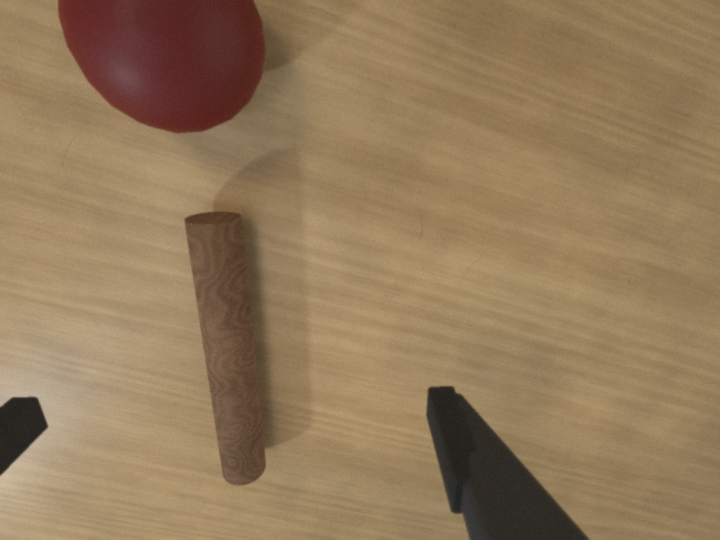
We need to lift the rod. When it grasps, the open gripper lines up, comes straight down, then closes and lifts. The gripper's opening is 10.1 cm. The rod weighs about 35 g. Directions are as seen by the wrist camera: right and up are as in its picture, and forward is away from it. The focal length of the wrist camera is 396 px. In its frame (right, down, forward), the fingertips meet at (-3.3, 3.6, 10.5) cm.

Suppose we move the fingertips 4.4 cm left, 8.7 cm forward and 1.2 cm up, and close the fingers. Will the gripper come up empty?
No
